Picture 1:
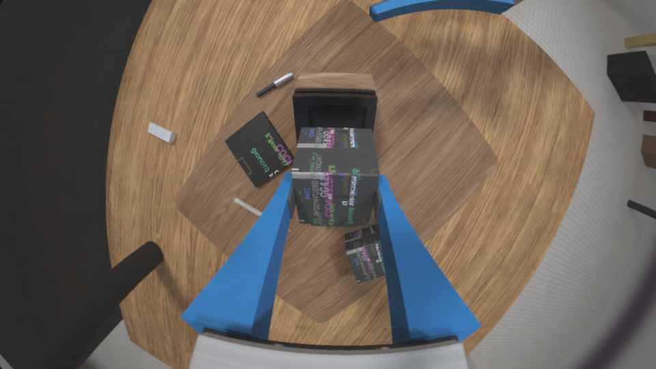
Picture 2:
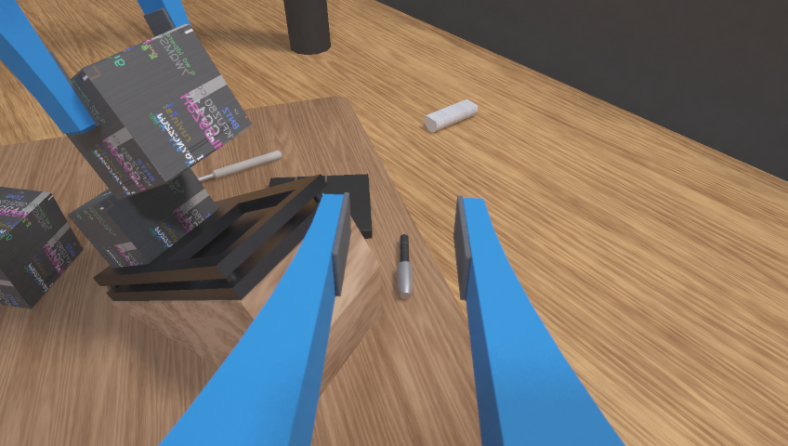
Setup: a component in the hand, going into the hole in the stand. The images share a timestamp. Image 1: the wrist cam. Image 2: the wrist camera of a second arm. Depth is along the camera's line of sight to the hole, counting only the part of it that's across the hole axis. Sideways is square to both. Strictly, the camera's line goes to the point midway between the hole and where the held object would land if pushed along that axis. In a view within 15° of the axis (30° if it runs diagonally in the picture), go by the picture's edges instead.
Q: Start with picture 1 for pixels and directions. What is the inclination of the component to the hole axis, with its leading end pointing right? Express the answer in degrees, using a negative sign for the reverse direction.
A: 0
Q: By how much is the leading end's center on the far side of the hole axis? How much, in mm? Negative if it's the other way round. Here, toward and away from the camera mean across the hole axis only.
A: 0
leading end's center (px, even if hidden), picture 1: (335, 154)
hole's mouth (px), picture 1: (336, 130)
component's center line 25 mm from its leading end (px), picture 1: (335, 174)
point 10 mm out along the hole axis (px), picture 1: (336, 136)
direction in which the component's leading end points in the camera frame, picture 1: [0.03, -0.72, 0.70]
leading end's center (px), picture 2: (185, 163)
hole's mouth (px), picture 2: (230, 225)
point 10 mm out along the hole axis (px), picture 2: (219, 210)
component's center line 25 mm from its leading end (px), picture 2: (154, 119)
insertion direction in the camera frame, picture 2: [0.45, 0.81, 0.38]
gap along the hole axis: 39 mm
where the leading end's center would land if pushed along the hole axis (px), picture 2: (230, 225)
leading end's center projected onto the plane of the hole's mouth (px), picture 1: (336, 130)
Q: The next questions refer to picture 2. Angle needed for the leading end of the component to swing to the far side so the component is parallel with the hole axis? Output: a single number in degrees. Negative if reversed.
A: 0
